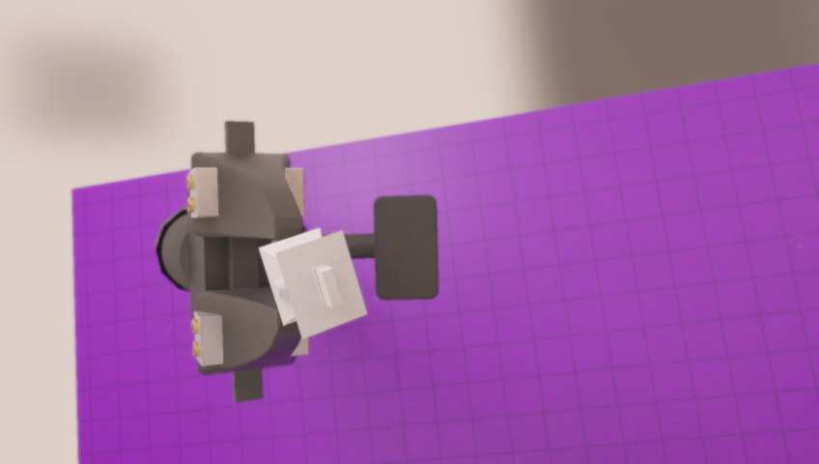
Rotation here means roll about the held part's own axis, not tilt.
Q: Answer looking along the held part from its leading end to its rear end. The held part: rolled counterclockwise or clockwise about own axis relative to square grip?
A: counterclockwise
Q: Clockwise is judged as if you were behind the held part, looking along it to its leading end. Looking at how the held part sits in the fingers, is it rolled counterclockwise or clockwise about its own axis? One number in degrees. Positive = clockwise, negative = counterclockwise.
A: 16.0
